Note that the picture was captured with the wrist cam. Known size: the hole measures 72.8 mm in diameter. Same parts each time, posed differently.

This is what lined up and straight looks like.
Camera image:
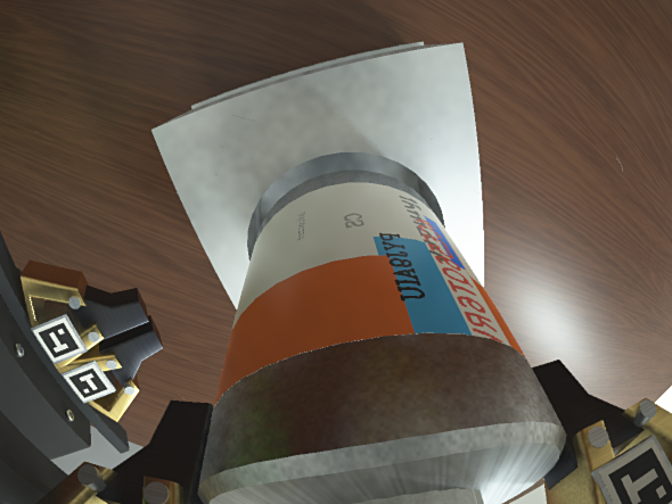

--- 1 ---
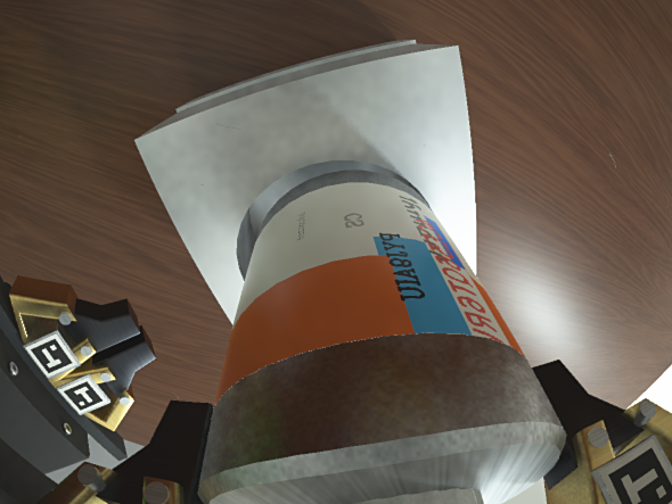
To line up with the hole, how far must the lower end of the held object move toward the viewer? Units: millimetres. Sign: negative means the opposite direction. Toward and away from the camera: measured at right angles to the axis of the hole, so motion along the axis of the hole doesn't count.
-0.8

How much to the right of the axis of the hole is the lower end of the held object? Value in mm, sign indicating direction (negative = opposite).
3.5

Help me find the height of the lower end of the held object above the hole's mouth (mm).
1.6

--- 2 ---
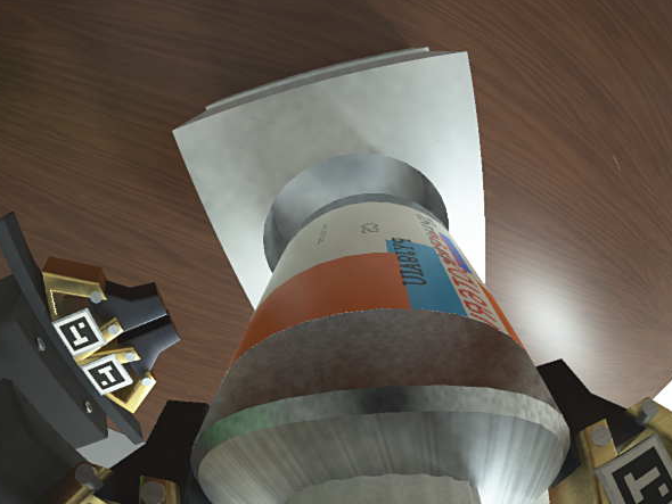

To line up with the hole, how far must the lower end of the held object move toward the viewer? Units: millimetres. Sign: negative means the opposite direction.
7.2

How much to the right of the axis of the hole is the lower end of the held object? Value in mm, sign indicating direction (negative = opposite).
1.7

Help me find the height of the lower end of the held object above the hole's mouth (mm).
12.9

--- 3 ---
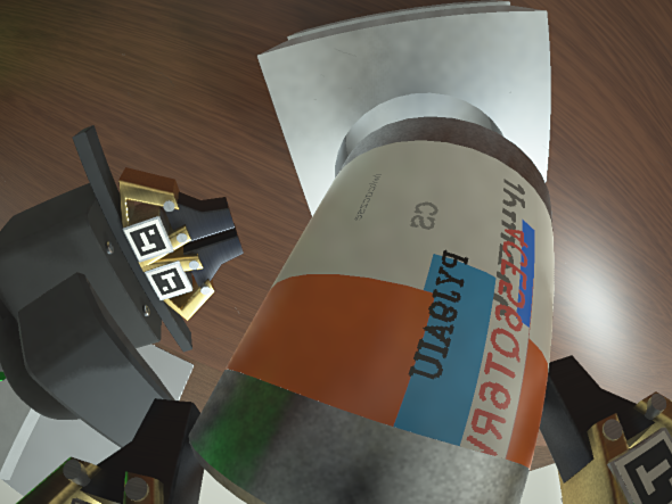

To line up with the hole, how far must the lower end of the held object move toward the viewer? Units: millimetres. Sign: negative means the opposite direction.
-9.3

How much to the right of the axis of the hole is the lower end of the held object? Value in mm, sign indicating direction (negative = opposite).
5.0

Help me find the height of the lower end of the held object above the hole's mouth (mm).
32.1

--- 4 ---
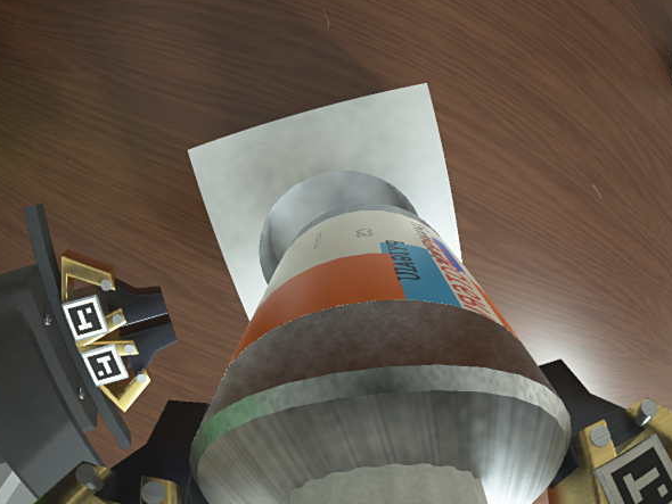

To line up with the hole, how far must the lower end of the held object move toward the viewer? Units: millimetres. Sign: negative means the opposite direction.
5.4

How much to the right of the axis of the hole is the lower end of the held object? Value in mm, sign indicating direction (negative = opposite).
5.9

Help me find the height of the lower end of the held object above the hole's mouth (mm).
24.6

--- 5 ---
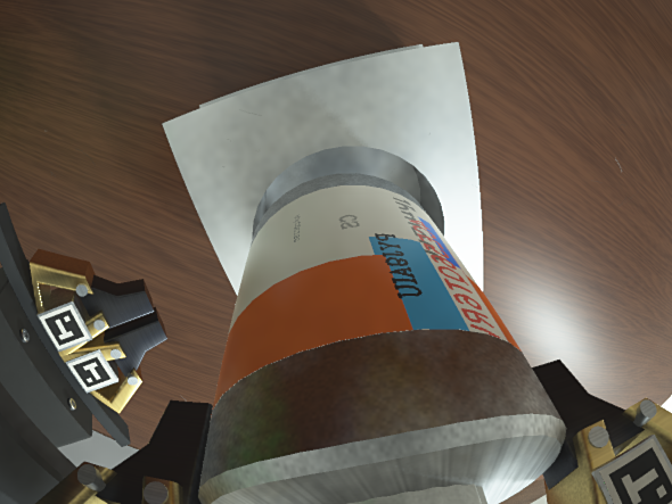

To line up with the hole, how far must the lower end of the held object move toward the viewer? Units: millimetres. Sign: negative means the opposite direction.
1.6

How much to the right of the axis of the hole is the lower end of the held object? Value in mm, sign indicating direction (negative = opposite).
-3.2

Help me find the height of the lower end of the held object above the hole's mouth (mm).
8.8

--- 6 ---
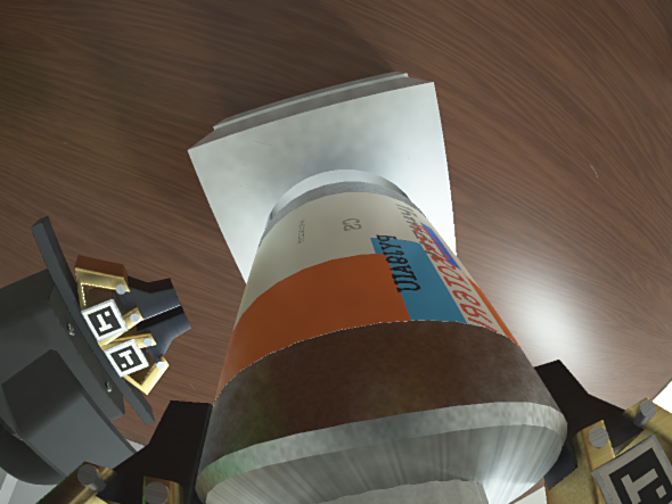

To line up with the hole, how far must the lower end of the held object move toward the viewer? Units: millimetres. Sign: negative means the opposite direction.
-10.2

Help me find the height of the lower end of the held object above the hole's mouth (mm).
31.7

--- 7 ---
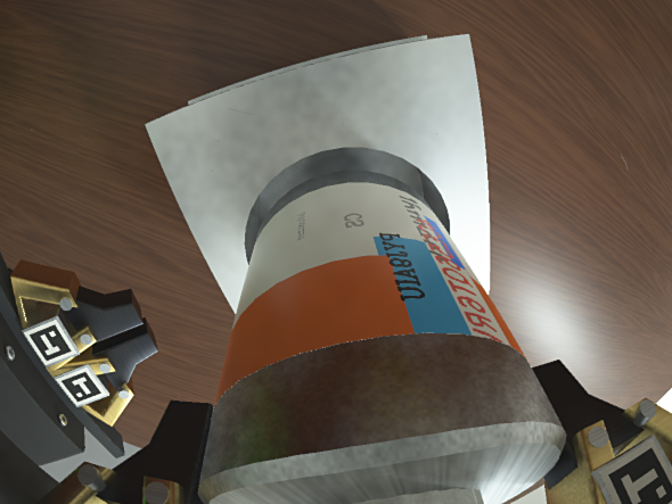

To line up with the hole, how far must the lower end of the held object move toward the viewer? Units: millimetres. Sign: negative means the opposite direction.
2.6

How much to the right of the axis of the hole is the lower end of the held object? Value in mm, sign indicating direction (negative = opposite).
-0.6

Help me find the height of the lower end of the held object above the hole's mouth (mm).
0.2
